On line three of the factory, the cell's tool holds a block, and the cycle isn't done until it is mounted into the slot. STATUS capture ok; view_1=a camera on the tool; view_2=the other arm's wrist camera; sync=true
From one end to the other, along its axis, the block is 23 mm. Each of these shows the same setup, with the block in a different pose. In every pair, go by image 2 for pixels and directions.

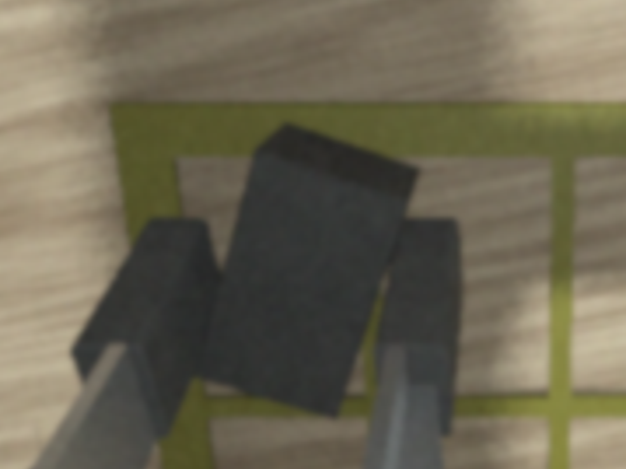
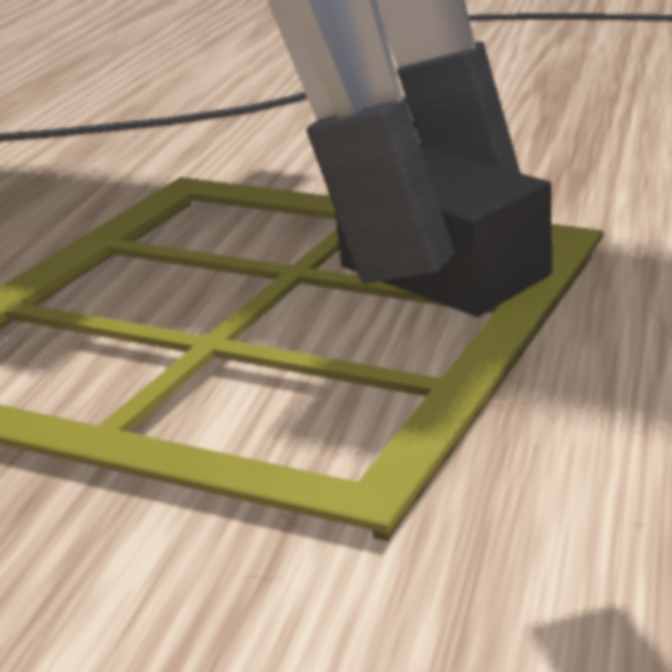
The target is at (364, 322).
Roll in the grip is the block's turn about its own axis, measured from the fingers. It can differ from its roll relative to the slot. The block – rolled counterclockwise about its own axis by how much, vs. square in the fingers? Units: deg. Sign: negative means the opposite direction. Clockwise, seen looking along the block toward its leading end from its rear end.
-20.1
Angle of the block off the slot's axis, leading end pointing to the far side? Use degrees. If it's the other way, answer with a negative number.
0.6
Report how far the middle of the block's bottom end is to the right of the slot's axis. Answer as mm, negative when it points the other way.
19
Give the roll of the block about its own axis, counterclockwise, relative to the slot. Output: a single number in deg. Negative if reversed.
-20.1

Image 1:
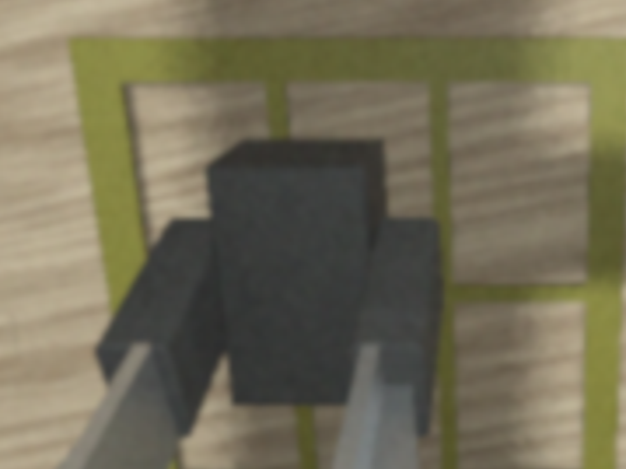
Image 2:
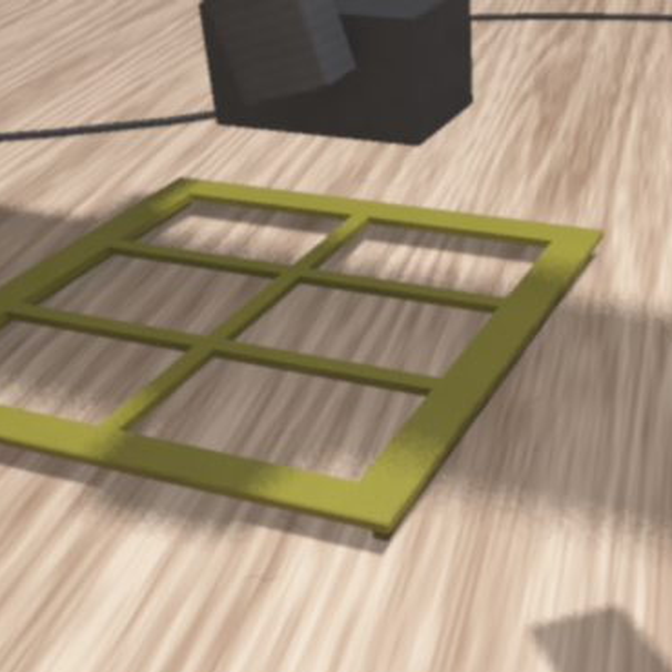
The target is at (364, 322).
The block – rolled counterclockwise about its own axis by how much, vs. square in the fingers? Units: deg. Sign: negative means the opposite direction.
0.0
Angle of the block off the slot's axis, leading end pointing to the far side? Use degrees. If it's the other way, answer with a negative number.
0.0
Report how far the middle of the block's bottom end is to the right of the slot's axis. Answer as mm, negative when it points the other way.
0
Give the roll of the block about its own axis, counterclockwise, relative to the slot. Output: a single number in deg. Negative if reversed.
0.0
